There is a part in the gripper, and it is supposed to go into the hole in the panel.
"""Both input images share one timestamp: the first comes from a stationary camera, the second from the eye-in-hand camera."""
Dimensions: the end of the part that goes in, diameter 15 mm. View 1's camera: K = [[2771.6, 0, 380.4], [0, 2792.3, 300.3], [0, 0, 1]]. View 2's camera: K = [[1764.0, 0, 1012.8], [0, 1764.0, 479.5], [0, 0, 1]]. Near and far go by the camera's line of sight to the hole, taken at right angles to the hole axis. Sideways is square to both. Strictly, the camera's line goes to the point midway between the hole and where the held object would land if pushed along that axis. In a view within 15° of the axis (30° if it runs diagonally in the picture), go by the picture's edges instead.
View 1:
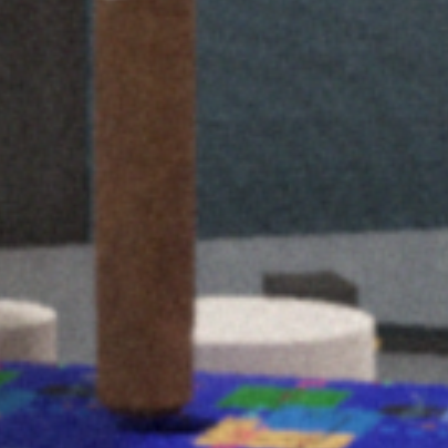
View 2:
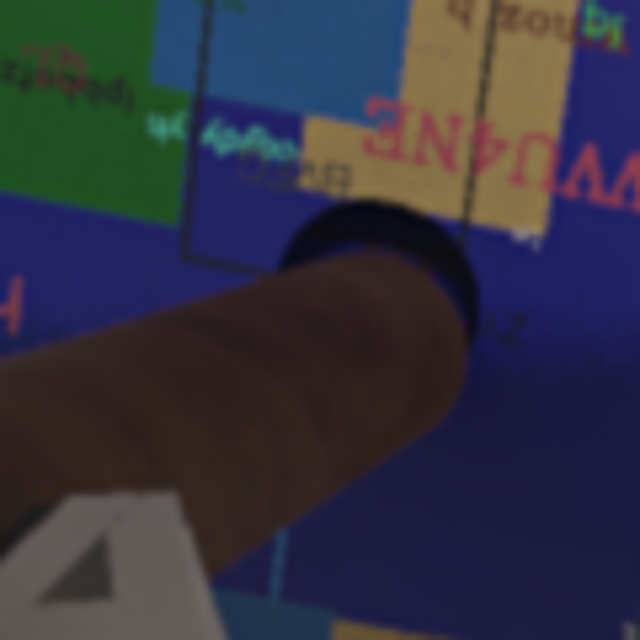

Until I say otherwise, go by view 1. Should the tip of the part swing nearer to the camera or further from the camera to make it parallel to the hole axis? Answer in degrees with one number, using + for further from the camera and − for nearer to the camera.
0.0
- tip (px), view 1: (145, 410)
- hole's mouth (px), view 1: (167, 424)
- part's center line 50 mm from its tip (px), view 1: (144, 79)
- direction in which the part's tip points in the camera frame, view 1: [-0.01, 0.99, 0.16]
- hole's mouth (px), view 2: (377, 301)
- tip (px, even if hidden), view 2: (377, 346)
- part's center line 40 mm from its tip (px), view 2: (141, 460)
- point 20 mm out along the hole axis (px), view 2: (280, 340)
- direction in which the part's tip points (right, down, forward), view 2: [-0.02, -0.23, 0.97]
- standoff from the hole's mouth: 2.2 mm
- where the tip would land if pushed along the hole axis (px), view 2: (386, 341)
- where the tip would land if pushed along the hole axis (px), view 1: (145, 424)
